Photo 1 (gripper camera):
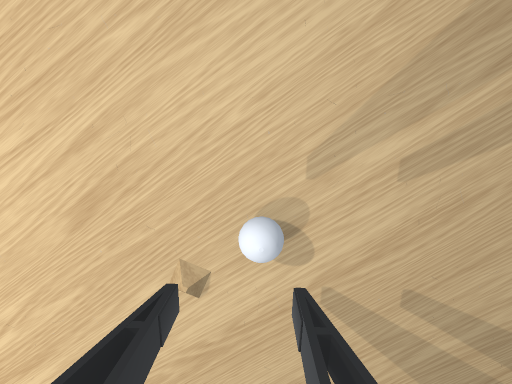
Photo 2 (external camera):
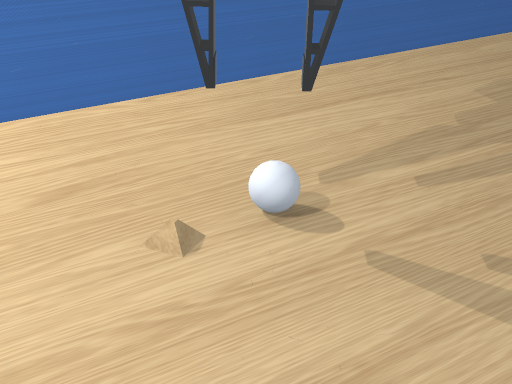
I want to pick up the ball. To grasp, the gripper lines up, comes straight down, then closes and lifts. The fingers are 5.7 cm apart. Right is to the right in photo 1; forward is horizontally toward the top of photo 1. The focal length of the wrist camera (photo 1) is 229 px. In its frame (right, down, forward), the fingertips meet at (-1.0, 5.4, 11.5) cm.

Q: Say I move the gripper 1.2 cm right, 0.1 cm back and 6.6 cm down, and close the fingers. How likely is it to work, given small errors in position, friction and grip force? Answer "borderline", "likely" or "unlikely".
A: borderline

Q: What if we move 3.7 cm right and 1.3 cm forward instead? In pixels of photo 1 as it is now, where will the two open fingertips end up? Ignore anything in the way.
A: (251, 275) and (369, 279)

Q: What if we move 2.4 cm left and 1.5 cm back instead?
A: (134, 322) and (244, 326)

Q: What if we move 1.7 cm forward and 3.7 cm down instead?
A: (196, 237) and (285, 239)

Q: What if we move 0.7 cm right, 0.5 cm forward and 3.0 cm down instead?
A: (205, 259) and (296, 262)

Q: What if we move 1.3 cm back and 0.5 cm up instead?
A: (177, 326) and (292, 330)

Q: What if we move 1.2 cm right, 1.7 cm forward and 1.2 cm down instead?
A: (206, 255) and (313, 259)

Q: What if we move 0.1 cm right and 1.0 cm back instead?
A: (183, 315) and (294, 318)
